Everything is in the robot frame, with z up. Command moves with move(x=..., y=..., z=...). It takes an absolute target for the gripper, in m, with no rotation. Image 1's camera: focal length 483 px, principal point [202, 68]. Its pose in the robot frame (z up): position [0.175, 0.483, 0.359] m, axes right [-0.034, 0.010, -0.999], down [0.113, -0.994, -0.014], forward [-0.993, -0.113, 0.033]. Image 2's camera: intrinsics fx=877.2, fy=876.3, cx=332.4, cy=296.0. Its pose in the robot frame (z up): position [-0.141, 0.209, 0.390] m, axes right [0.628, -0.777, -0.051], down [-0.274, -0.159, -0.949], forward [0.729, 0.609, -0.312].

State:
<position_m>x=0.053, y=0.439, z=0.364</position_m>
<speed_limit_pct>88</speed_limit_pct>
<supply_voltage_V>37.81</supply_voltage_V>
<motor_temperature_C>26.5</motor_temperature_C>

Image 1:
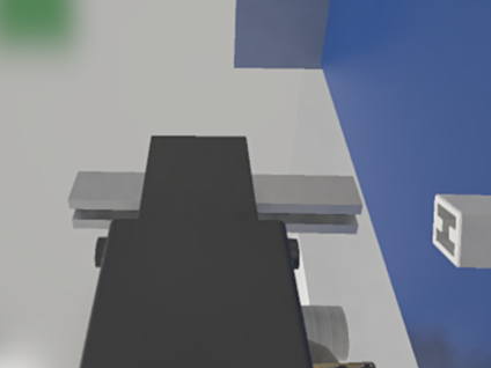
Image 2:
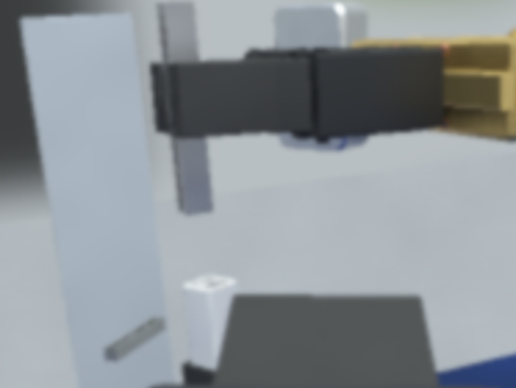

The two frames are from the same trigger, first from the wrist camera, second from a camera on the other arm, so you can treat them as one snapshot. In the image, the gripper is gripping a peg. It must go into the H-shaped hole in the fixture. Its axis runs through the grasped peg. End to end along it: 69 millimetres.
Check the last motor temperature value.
26.5 C
